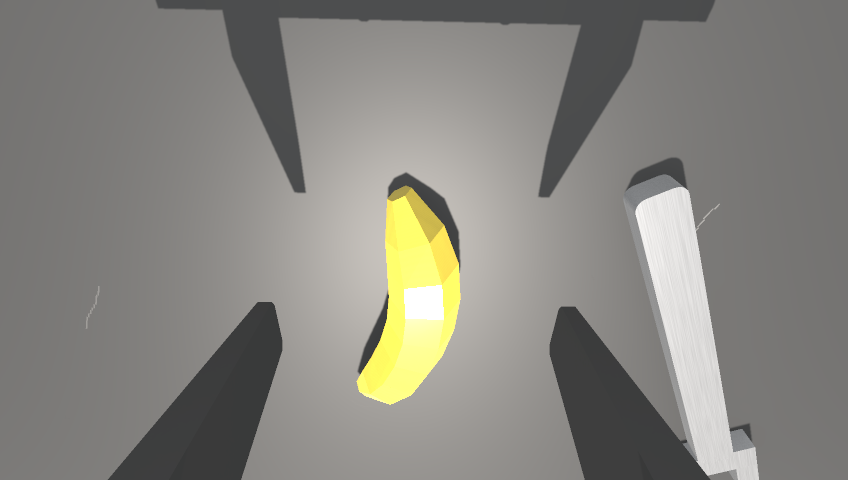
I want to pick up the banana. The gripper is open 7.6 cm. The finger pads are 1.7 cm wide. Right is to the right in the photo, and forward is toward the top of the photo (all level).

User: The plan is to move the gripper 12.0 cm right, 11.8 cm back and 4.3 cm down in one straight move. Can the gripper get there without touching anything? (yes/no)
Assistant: no

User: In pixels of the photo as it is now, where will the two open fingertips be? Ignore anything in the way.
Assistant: [578, 434] and [724, 435]

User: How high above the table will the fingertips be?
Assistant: 0.1 cm

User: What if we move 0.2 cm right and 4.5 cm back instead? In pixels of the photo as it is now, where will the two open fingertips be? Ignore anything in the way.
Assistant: [310, 424] and [538, 426]

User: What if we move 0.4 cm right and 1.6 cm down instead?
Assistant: [307, 288] and [554, 292]

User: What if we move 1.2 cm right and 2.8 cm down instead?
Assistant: [339, 264] and [567, 268]

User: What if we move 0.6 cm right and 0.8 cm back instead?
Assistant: [306, 344] and [571, 348]

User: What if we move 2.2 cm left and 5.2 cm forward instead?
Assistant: [126, 137] and [490, 144]
